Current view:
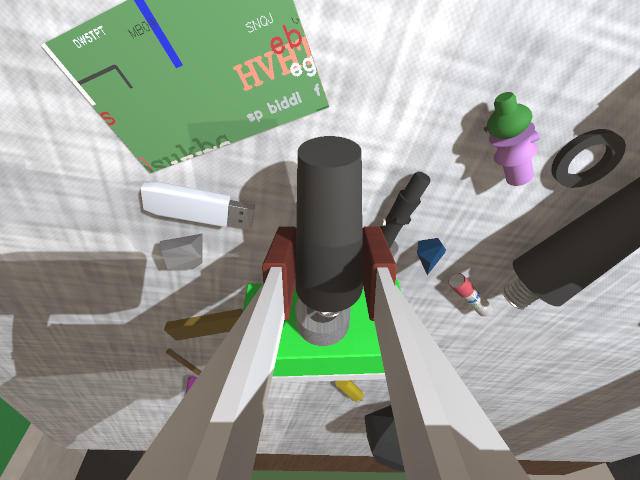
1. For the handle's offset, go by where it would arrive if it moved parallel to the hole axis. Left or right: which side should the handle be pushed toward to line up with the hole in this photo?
left
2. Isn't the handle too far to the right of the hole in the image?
Yes
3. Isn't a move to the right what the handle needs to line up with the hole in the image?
No
